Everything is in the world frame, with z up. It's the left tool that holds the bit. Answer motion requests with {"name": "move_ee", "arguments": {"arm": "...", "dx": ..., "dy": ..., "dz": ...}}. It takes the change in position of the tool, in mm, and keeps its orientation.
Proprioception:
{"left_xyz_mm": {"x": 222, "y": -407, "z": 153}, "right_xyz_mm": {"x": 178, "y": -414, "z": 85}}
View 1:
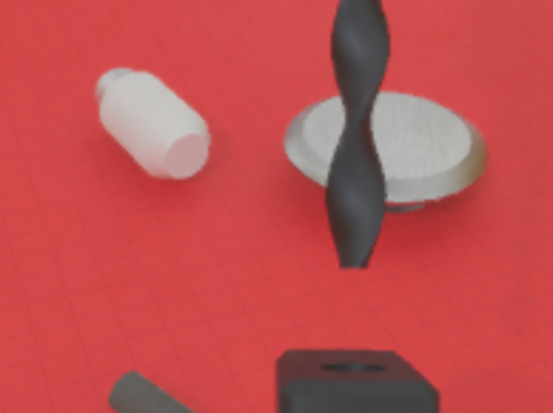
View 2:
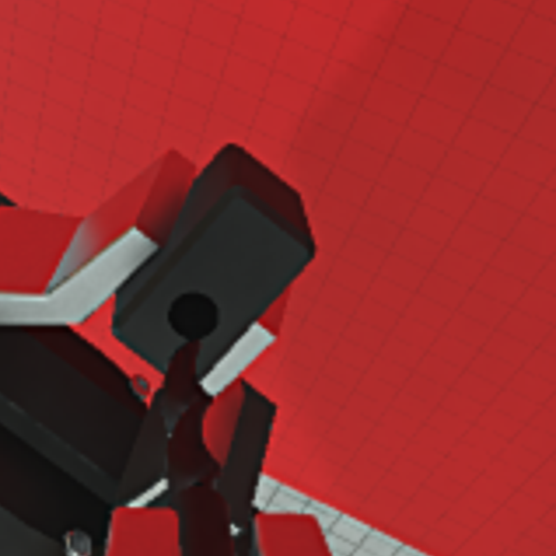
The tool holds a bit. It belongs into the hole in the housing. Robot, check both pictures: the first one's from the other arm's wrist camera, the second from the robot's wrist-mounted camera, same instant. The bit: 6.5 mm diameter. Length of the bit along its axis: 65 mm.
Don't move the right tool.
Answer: {"name": "move_ee", "arguments": {"arm": "right", "dx": 0, "dy": 0, "dz": 0}}
